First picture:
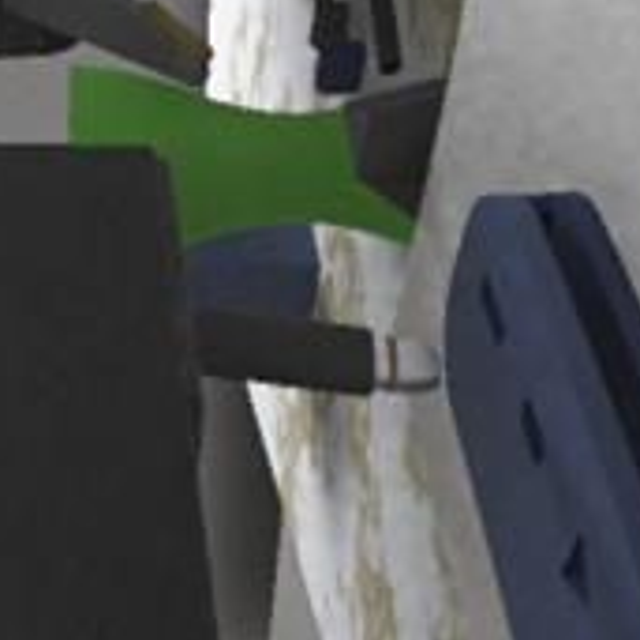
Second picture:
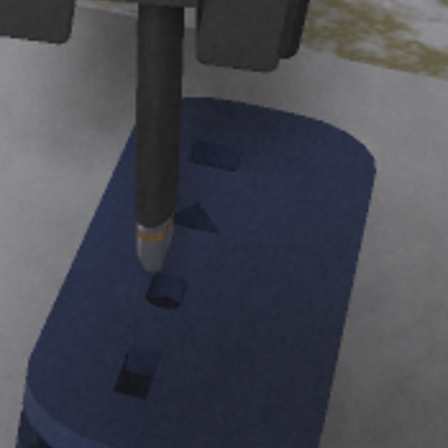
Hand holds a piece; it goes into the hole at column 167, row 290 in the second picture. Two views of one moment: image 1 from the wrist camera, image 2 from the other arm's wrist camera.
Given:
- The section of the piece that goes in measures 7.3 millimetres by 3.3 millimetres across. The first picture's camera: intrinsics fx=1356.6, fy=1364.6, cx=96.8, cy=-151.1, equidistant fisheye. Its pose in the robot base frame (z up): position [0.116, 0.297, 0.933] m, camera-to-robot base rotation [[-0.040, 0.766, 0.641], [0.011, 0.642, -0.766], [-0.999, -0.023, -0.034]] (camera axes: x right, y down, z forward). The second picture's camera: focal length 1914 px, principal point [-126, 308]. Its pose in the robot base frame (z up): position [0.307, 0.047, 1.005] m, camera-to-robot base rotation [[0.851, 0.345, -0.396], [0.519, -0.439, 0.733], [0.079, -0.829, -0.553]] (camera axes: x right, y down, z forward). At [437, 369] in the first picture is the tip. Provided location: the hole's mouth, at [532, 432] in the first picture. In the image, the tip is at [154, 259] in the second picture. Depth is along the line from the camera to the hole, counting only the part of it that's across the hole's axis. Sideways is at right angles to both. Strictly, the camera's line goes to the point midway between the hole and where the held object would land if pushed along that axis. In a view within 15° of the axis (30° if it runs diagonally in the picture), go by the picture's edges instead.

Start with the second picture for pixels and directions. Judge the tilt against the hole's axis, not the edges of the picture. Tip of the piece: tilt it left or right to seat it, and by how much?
Left by 7°
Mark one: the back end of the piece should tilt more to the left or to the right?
right
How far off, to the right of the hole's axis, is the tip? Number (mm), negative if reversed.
-2
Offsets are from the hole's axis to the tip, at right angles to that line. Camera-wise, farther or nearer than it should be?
Nearer
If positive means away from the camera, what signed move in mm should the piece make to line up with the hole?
+9 mm
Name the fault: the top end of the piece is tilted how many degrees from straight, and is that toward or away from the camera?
6 degrees toward the camera
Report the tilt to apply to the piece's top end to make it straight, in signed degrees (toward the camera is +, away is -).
-6°
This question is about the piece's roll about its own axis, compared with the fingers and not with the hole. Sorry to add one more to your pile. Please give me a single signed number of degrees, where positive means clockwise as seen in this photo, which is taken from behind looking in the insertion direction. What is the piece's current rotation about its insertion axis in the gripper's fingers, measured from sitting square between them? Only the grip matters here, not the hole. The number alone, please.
8
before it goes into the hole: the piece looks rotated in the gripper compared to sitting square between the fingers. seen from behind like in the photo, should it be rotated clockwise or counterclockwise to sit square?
counterclockwise
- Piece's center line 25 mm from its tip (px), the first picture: [214, 340]
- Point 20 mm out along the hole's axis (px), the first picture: [351, 444]
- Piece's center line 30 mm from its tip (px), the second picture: [160, 30]
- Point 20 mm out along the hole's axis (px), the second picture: [195, 146]
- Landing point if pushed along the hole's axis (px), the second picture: [142, 325]
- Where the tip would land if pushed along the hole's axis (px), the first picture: [515, 365]
